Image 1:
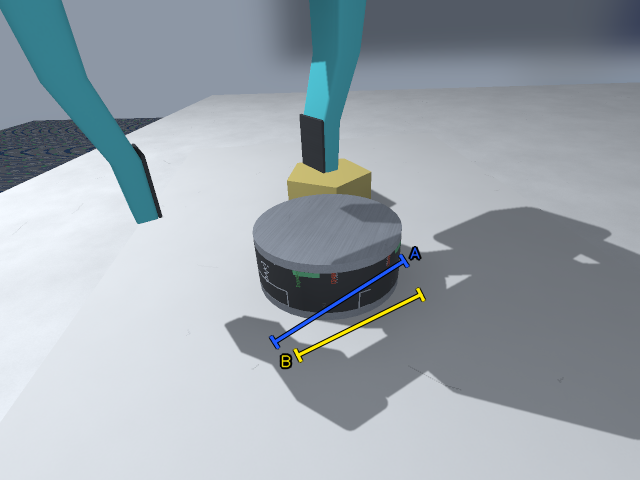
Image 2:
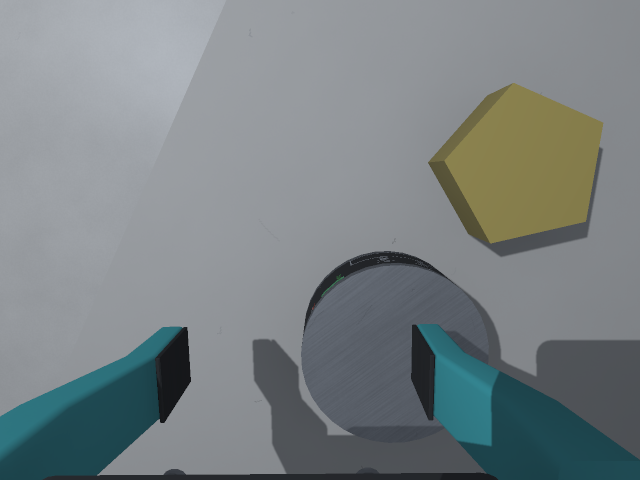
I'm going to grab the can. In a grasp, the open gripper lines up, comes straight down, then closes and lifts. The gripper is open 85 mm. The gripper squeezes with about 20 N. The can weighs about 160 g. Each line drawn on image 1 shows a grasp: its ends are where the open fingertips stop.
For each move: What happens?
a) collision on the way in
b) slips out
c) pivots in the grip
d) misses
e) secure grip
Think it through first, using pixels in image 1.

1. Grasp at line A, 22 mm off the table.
Open fingertips: (274, 342) and (404, 260)
Way in: a finger hits the can at (389, 233).
Answer: a
